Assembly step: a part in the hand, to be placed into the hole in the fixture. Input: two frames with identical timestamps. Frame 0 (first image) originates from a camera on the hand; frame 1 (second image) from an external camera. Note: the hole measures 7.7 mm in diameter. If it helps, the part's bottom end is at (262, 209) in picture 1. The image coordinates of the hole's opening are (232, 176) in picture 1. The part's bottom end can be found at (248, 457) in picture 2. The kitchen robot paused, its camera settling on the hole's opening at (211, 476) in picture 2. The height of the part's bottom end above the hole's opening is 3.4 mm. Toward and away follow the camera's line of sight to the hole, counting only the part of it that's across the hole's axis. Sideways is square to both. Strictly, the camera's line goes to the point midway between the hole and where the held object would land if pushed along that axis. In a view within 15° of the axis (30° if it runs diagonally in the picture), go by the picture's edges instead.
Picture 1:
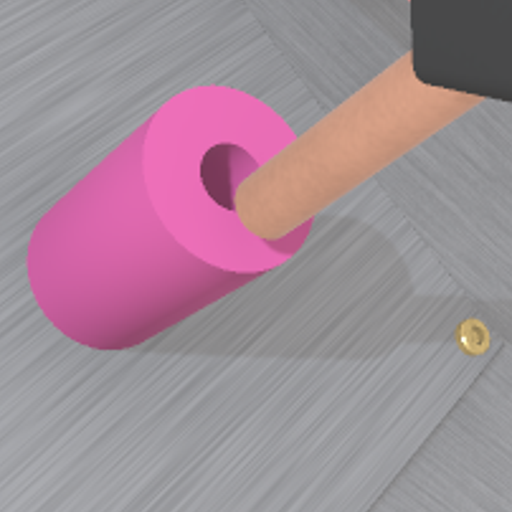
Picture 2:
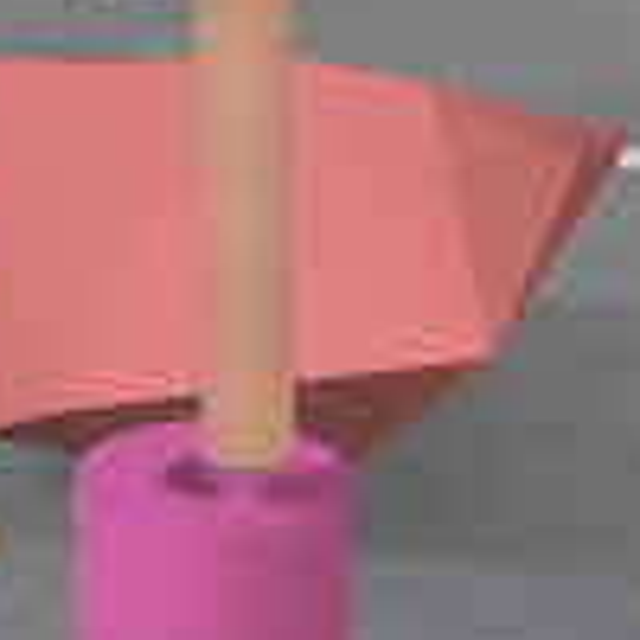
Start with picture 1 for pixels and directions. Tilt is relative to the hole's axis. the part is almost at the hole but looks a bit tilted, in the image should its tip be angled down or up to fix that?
its tip should be angled up.
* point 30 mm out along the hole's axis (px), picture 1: (396, 59)
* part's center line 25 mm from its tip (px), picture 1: (401, 107)
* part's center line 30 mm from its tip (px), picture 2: (243, 76)
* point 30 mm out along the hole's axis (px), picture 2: (212, 103)
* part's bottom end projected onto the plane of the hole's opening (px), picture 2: (247, 499)
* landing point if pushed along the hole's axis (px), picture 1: (246, 219)
